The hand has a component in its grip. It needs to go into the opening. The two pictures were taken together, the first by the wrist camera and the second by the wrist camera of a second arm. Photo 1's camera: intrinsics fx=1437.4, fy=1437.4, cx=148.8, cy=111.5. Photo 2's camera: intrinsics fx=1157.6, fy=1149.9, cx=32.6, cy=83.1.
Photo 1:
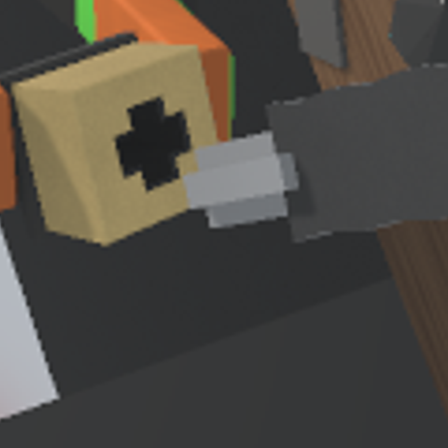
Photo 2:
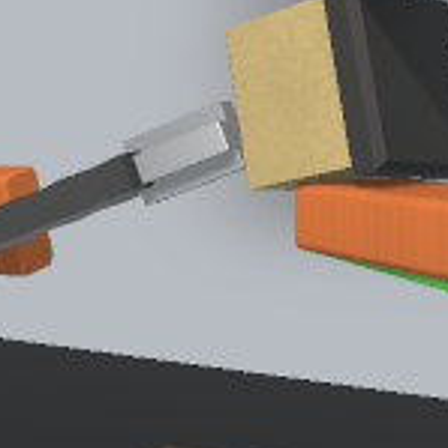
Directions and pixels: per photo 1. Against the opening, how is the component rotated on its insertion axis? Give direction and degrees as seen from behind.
Clockwise 11°
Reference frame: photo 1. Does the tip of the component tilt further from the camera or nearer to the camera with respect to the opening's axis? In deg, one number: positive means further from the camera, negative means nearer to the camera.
-3
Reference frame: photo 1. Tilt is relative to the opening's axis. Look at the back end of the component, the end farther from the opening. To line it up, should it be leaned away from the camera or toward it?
Toward it
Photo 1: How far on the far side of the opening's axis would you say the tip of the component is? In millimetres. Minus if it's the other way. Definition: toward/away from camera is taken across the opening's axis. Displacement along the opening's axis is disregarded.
+2.3
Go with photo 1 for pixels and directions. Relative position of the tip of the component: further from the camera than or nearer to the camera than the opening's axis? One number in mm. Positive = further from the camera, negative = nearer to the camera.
+2.3
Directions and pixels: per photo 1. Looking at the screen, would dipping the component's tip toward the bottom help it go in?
No
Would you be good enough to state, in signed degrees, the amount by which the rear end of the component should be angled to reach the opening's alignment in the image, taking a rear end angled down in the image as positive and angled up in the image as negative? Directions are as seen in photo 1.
+15°
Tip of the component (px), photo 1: (214, 186)
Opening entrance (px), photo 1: (154, 143)
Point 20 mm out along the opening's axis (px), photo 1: (232, 155)
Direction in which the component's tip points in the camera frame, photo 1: [-0.64, 0.18, 0.75]
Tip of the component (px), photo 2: (237, 132)
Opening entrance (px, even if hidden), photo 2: (285, 113)
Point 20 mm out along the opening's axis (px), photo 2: (189, 139)
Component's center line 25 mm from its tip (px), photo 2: (119, 180)
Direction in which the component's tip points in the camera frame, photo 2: [0.77, -0.37, -0.52]
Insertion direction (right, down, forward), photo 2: [0.66, -0.24, -0.72]
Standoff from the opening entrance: 14.0 mm
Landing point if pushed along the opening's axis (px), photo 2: (305, 114)
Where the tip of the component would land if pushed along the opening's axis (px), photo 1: (160, 177)
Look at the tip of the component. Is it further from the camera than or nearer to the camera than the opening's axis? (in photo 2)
Further
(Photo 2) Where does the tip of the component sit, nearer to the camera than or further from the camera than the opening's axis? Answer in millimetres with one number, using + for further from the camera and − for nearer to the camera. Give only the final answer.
+5.4
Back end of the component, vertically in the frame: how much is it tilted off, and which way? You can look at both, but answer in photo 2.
7°, down
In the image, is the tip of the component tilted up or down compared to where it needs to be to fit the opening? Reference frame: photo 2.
up
